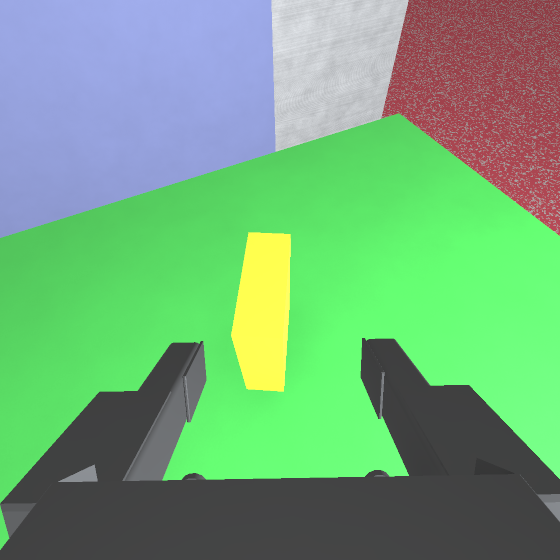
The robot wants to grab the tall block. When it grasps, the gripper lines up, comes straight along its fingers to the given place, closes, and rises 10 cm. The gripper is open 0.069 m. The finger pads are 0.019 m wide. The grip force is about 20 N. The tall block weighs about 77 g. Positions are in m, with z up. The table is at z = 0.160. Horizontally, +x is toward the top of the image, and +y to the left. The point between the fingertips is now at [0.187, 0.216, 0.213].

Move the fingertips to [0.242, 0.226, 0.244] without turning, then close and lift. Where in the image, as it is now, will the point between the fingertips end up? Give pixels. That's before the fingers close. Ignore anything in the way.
[259, 220]

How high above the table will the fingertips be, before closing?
0.084 m

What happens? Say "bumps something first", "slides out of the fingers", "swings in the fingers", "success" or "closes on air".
closes on air
